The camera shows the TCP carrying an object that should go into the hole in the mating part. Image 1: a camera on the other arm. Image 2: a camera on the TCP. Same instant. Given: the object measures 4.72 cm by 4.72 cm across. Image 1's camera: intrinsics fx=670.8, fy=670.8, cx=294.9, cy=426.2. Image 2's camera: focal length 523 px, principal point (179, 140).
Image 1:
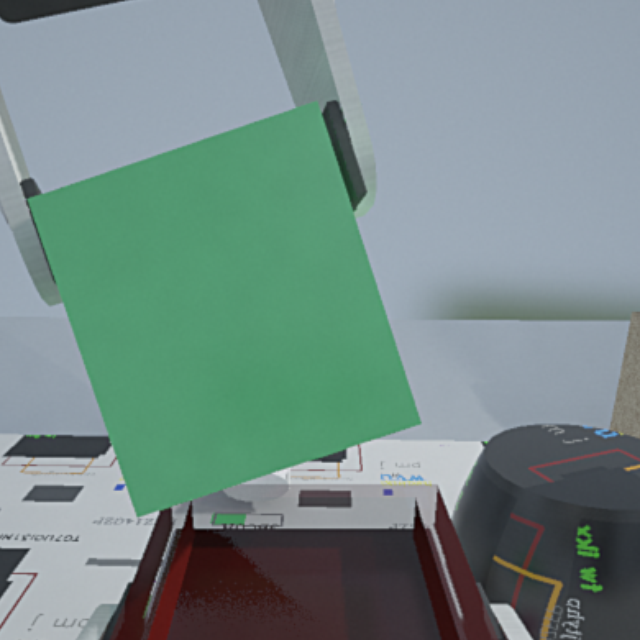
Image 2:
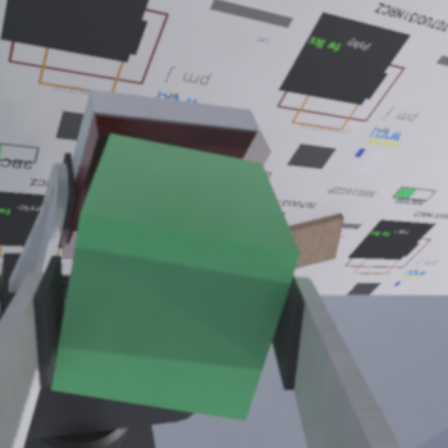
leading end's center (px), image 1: (282, 457)
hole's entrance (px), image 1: (303, 562)
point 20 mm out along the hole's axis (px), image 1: (303, 464)
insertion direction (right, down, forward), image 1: [0.01, 0.92, 0.39]
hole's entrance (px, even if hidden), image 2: (162, 206)
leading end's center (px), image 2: (171, 216)
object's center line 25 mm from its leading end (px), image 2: (170, 259)
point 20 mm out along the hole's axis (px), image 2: (174, 252)
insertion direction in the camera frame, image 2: [-0.22, -0.67, 0.71]
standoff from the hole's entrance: 15.3 mm
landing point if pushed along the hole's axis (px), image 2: (162, 181)
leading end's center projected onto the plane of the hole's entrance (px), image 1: (283, 526)
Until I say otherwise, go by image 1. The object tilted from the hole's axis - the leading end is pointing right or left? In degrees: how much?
18° right
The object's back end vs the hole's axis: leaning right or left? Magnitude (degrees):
18° left
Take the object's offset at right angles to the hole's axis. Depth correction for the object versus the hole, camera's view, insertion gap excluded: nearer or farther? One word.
nearer
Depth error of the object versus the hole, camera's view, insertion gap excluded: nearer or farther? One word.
farther
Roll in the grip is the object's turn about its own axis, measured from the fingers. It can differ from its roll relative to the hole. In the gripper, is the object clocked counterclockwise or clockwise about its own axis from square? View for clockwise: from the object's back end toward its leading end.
clockwise
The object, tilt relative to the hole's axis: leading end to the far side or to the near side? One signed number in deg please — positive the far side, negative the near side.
-21
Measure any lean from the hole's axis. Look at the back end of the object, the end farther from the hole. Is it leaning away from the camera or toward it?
Away
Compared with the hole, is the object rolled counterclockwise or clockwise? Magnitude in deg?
4° counterclockwise
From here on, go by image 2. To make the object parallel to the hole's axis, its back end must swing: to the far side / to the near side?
far side
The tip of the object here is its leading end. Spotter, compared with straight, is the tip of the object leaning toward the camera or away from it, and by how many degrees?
Away from the camera, 26°
